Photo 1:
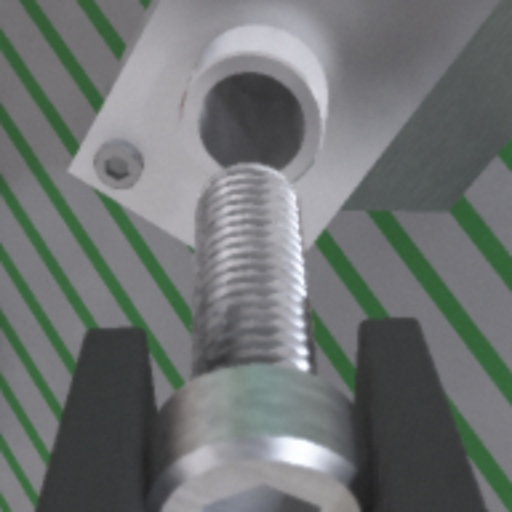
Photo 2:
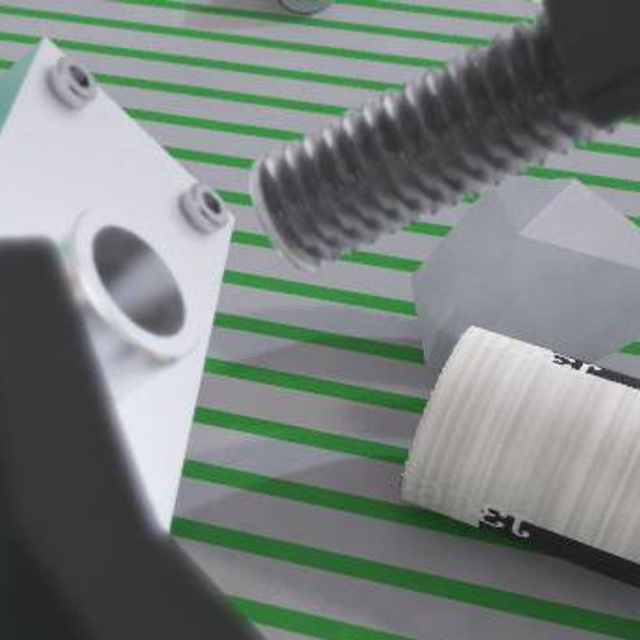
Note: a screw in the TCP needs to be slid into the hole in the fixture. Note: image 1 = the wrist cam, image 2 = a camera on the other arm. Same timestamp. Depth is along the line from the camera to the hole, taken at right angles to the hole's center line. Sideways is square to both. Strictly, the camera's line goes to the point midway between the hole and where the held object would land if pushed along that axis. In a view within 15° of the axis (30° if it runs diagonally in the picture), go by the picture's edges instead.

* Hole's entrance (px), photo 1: (251, 126)
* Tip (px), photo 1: (248, 208)
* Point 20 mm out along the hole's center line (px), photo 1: (233, 198)
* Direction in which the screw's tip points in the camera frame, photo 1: [-0.05, -0.72, 0.69]
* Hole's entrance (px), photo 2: (139, 280)
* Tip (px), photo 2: (282, 215)
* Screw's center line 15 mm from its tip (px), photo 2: (435, 140)
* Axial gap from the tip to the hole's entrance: 16 mm
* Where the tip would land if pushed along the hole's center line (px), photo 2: (153, 306)
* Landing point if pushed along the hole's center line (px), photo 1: (260, 148)

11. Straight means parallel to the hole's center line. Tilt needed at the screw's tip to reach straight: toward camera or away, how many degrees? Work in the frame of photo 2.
Away, 2°

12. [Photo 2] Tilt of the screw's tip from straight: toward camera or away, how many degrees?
Toward, 2°

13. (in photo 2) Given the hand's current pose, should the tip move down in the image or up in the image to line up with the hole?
Up

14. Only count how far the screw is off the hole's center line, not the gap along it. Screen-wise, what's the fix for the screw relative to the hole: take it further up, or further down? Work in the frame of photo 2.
Take it further up on the screen.

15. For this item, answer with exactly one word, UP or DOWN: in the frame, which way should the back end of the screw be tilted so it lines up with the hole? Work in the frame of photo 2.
UP

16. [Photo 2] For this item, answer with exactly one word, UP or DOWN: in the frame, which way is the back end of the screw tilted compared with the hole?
DOWN

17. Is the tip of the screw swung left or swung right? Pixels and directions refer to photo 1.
It's swung left.

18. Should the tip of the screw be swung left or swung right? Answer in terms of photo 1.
It should be swung right.
